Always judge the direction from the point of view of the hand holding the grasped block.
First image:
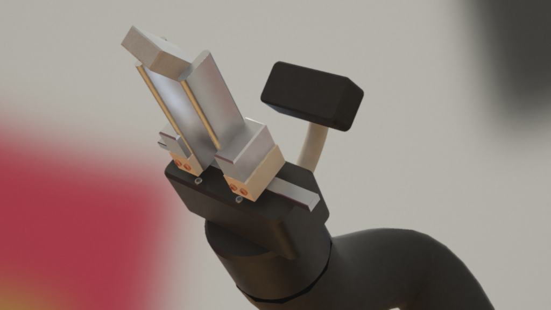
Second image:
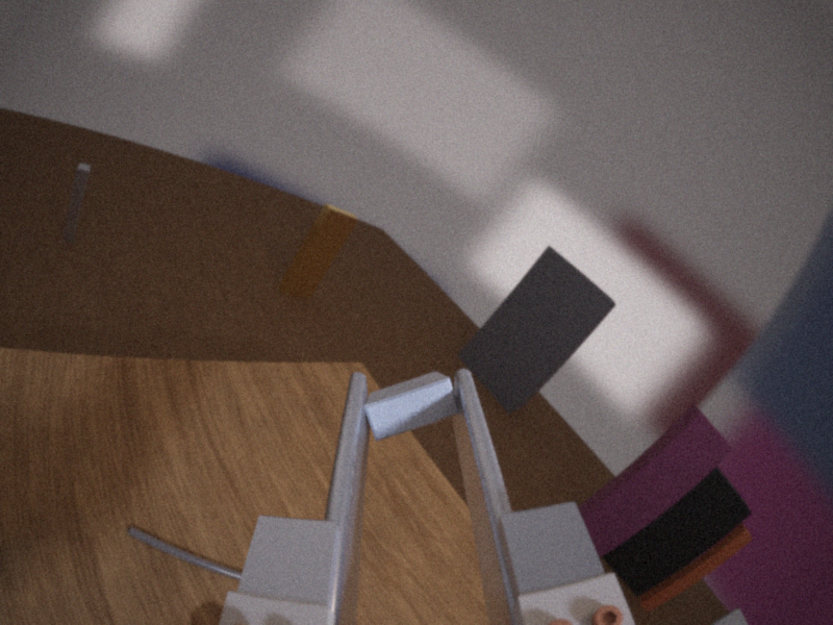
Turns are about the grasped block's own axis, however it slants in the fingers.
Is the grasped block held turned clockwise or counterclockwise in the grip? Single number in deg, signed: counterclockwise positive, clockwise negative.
17
